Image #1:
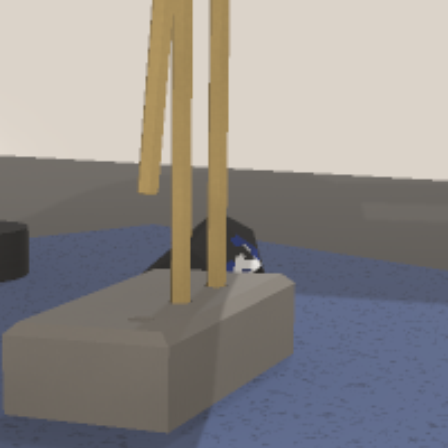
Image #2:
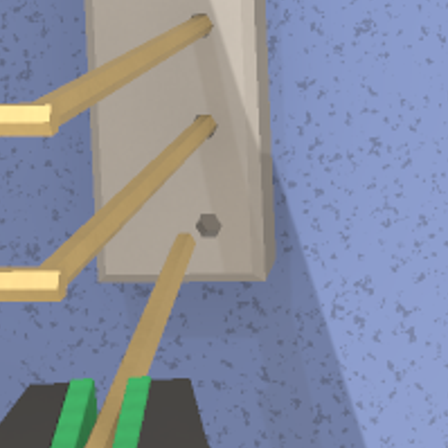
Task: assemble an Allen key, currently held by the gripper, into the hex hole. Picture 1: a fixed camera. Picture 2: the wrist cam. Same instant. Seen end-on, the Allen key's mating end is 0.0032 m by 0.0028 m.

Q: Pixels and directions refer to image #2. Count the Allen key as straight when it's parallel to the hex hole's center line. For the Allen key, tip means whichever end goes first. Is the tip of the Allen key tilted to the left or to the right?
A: The tip is tilted to the left.
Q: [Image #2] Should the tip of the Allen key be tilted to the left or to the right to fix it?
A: The tip should be tilted to the right.
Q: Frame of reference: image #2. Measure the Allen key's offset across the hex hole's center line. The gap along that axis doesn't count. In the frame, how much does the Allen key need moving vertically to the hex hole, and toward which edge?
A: 2 mm, toward the bottom edge
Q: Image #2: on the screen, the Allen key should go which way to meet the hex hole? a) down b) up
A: a
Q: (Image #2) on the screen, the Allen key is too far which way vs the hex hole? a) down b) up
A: b
